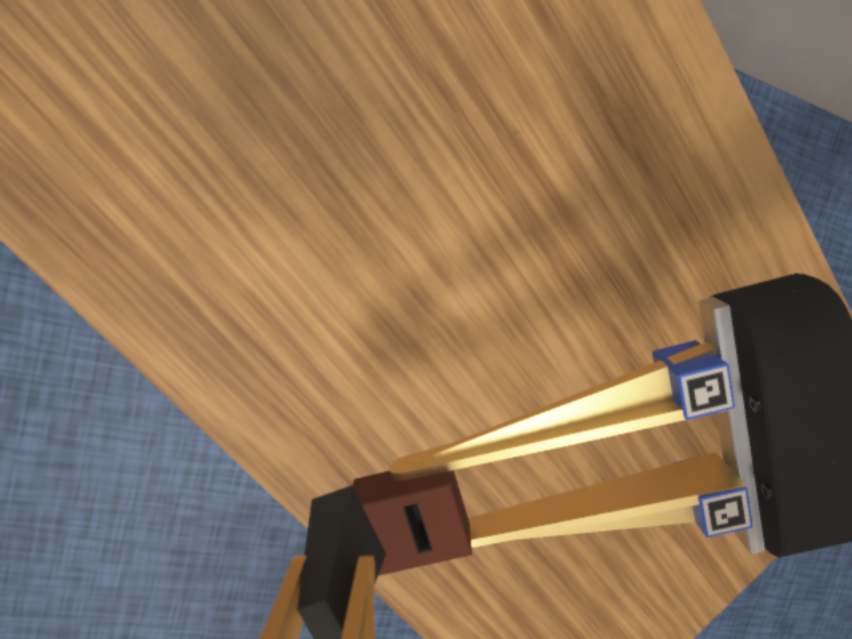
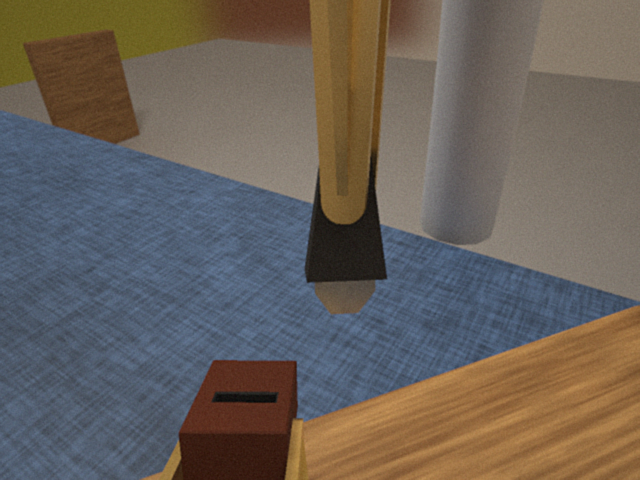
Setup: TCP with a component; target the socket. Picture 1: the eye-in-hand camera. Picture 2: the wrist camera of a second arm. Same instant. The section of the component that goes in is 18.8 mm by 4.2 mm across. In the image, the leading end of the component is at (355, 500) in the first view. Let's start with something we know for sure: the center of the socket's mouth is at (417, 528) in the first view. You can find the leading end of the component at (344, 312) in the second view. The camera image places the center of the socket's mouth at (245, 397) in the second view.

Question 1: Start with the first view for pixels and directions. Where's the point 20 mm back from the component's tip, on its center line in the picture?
(345, 543)
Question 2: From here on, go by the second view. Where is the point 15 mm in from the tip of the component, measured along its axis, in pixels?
(344, 267)
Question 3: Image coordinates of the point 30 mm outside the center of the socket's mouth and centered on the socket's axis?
(240, 308)
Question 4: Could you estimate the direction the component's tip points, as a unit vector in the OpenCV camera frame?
[0.01, 0.96, 0.26]
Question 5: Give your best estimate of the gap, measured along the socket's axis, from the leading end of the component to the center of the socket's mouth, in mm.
24
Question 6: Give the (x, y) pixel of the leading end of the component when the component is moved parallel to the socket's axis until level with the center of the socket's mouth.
(343, 379)
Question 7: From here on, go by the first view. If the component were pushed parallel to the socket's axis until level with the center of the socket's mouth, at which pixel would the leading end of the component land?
(365, 460)
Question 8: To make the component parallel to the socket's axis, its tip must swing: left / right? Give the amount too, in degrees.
0°
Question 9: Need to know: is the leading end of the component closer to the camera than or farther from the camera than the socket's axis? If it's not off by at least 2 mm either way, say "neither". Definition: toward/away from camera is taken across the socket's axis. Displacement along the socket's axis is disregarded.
Closer
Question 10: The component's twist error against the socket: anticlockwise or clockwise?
The twist error is anticlockwise.
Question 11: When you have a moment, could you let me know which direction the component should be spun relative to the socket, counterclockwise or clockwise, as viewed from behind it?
Clockwise
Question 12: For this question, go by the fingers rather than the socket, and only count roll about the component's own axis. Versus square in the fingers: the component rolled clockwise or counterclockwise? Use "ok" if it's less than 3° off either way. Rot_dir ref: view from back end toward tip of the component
Counterclockwise
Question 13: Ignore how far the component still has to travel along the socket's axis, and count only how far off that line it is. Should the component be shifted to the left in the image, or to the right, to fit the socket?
It should be shifted to the right.
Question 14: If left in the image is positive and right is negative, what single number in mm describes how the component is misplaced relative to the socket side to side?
+21 mm
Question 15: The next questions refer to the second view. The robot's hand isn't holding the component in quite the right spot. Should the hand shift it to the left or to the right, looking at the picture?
It should shift it to the left.
